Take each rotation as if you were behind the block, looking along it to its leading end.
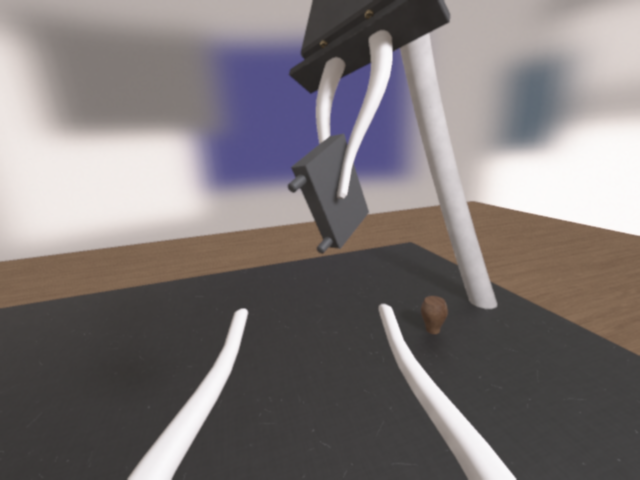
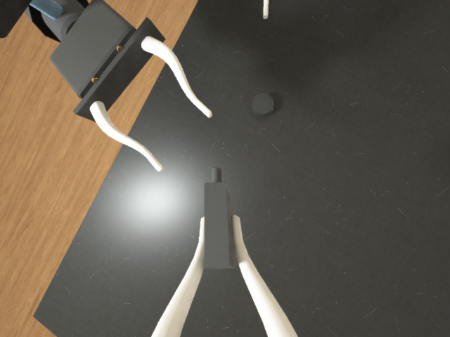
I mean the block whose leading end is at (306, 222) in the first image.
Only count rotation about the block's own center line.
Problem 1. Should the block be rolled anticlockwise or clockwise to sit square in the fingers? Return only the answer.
Clockwise
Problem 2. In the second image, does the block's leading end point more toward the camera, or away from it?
Away
